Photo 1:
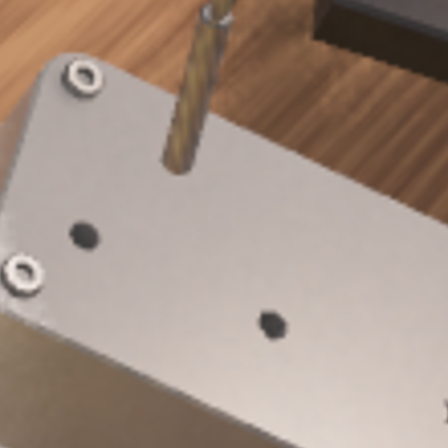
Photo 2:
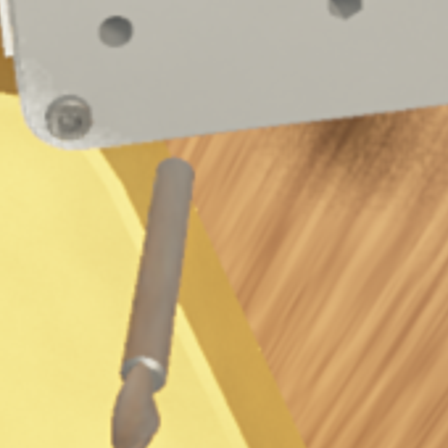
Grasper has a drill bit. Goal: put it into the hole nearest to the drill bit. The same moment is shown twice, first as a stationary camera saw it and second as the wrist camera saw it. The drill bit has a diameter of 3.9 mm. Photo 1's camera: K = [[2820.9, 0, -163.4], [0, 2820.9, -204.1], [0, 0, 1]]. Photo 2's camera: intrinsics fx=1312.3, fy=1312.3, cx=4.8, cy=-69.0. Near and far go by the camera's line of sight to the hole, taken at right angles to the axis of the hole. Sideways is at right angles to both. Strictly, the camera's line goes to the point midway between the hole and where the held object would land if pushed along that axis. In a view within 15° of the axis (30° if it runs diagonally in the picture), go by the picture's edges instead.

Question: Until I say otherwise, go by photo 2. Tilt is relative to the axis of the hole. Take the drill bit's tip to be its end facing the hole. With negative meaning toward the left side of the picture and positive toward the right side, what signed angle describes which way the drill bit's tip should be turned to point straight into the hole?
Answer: -15°
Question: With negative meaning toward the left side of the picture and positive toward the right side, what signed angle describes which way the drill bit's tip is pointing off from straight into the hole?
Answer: +15°
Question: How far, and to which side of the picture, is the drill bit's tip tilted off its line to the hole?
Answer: 15° to the right
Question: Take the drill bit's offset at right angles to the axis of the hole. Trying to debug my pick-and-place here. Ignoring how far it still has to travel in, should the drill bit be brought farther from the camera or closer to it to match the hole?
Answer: Closer
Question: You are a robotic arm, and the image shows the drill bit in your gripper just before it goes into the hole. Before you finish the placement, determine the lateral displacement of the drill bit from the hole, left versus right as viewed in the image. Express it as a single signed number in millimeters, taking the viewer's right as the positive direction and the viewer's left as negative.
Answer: +1.6 mm
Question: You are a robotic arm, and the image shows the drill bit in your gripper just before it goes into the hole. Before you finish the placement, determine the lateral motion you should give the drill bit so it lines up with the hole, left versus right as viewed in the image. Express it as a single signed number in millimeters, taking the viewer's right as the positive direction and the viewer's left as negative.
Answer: -1.6 mm
